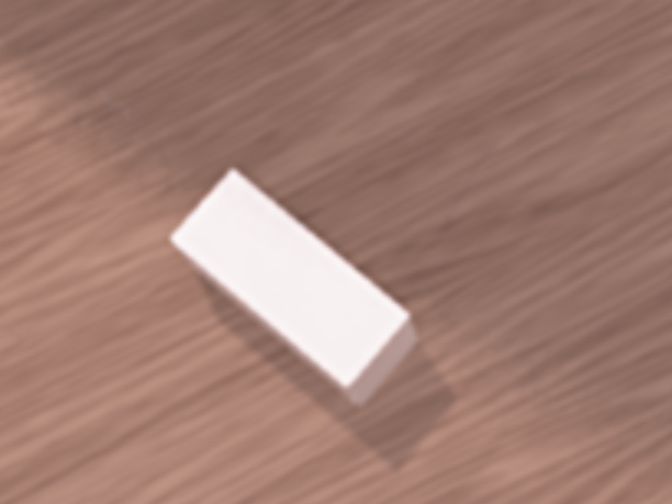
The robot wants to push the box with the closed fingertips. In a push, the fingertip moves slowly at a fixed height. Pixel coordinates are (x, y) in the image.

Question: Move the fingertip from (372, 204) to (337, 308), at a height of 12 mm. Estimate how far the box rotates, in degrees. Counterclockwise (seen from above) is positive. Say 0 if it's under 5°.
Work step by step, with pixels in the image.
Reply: In the image, it goes mostly down.
The center of mass is at (297, 290). Projected to the push's height, it's at (301, 296).
The push's line passes right of the center of mass.
Pushing down, right of the center of mass, turns it clockwise.
Answer: -32
